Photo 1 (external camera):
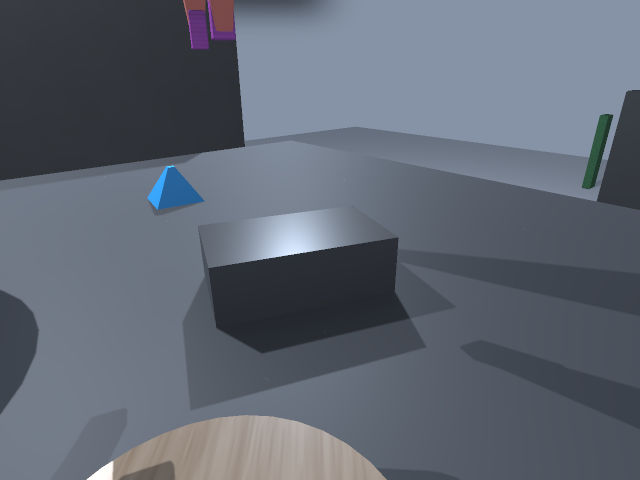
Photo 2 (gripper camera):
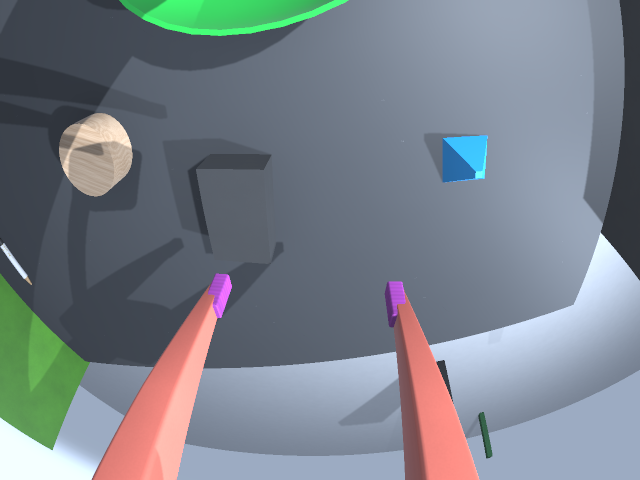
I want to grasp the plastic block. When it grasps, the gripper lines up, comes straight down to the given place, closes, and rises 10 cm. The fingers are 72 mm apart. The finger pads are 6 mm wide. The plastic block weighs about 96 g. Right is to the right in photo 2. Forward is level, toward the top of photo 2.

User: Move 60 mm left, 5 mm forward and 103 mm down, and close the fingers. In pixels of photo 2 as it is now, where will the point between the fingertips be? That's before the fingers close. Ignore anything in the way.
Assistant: (239, 175)

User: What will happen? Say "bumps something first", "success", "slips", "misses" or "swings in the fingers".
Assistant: success

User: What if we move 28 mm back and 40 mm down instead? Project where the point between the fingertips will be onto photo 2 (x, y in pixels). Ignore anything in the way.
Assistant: (313, 270)

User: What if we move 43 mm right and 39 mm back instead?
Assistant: (387, 335)
